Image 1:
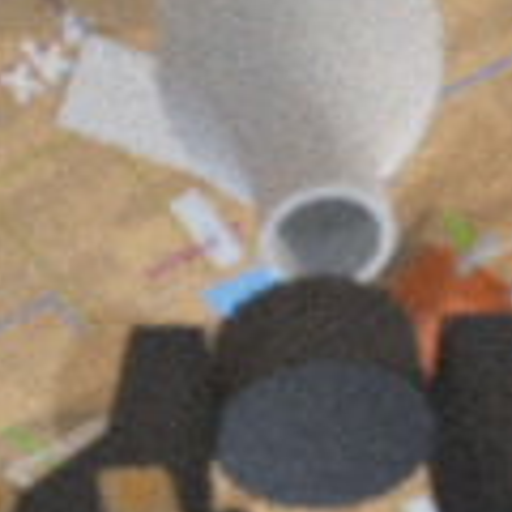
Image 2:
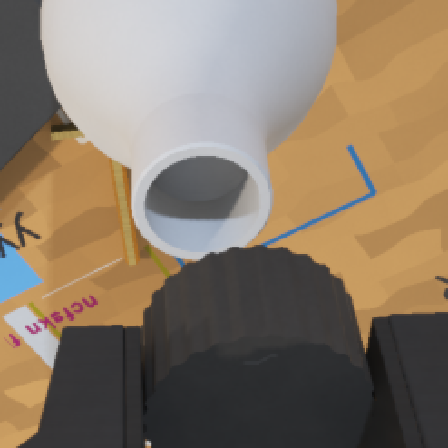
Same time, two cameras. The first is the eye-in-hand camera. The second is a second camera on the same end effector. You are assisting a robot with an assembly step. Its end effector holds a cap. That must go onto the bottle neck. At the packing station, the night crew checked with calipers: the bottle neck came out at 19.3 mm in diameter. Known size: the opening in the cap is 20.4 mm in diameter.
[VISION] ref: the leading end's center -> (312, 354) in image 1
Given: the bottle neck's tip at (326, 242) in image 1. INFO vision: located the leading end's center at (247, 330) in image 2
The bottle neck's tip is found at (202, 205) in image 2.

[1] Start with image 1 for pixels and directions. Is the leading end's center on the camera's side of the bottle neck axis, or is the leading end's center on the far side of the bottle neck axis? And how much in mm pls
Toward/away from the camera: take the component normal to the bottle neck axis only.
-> camera's side, 2 mm

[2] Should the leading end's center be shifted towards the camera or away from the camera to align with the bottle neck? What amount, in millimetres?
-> away, 2 mm
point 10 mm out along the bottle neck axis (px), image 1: (334, 288)
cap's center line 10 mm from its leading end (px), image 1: (320, 412)
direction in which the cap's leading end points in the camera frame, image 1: [-0.01, -0.73, 0.68]
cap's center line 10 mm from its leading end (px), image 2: (254, 389)
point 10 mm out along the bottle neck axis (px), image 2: (206, 251)
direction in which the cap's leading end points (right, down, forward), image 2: [-0.01, -0.73, 0.68]
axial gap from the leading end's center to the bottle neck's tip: 24 mm
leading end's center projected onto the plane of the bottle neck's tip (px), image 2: (233, 212)
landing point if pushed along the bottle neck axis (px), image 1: (296, 236)

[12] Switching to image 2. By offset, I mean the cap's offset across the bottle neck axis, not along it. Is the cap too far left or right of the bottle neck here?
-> right
